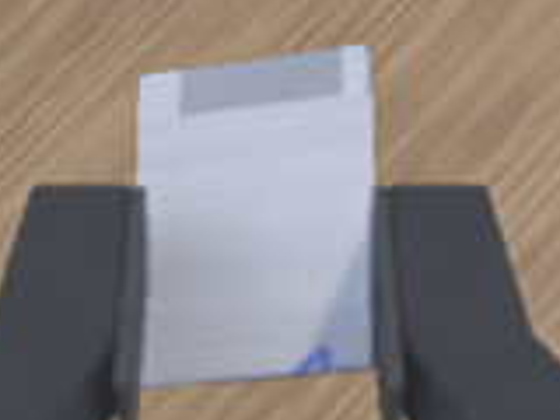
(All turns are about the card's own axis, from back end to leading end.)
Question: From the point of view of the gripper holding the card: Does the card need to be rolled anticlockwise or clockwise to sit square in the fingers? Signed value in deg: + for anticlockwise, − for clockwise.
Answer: -20.7
